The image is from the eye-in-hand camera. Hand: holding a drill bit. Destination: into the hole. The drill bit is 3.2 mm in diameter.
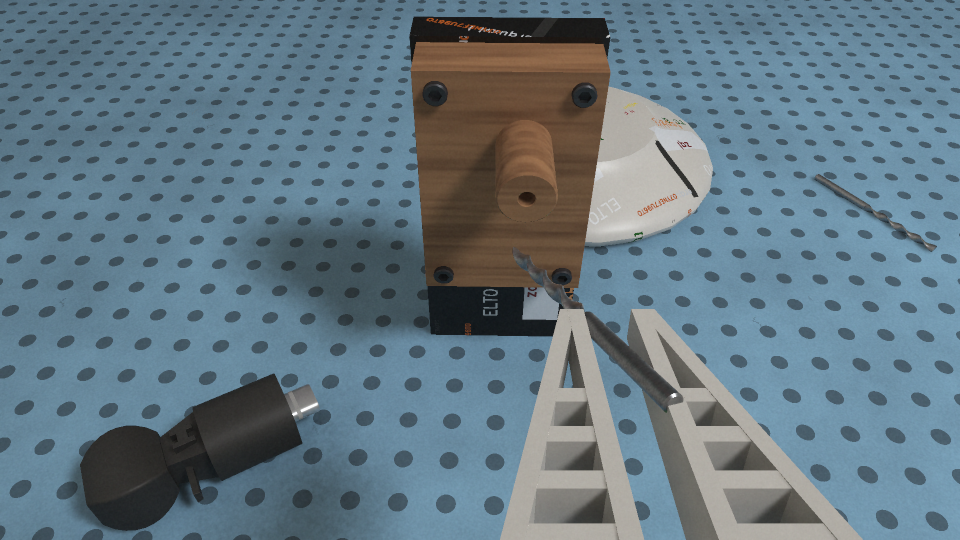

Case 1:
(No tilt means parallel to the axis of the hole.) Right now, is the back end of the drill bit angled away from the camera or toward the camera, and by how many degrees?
Toward the camera, 20 degrees
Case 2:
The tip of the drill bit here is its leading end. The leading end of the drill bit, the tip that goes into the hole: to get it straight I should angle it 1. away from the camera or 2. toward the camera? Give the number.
2
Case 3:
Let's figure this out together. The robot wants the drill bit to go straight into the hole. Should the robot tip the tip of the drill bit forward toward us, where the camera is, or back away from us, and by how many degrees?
Forward toward us, 20 degrees.
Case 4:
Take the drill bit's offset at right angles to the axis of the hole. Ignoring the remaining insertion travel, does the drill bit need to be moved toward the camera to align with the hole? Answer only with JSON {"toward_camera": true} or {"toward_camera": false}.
{"toward_camera": true}
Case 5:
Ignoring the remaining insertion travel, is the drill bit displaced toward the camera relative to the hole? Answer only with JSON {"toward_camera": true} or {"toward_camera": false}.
{"toward_camera": false}
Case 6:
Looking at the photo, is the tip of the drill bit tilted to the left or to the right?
To the left.
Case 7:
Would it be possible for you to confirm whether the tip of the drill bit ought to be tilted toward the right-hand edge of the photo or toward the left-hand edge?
It ought to be tilted toward the right-hand edge.
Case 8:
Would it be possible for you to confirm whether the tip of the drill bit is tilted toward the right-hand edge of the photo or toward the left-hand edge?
It is tilted toward the left-hand edge.
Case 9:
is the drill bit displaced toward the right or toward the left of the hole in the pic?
toward the left
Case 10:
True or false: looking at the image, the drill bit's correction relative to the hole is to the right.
True
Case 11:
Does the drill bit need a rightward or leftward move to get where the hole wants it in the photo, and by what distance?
Rightward, 2.7 mm
